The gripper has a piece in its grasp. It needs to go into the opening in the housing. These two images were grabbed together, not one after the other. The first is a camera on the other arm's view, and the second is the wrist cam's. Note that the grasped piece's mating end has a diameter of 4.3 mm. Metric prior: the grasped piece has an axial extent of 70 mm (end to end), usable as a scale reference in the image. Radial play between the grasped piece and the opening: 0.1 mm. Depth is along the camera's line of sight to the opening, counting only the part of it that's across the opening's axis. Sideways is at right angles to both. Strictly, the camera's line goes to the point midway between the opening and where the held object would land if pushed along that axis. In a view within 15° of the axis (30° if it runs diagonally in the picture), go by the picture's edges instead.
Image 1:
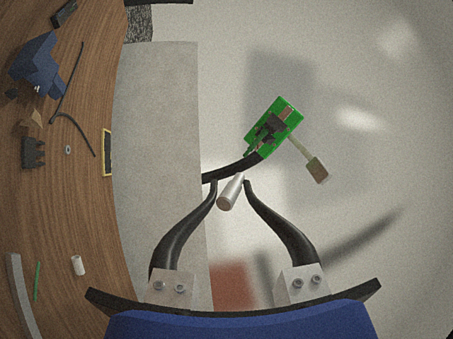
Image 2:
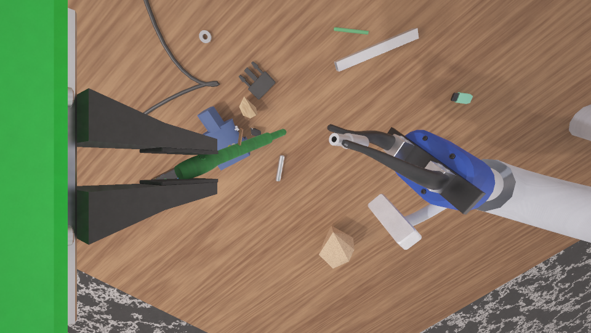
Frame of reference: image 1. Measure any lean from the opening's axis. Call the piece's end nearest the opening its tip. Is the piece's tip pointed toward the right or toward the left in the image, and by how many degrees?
Toward the left, 6°
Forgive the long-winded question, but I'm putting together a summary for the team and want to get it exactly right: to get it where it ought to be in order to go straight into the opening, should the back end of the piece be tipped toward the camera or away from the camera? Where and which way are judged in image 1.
Away
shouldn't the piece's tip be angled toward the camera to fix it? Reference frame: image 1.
yes
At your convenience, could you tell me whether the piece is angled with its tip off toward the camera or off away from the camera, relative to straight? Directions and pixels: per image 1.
Away
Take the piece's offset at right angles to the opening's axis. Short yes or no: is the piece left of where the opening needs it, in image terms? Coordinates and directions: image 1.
Yes
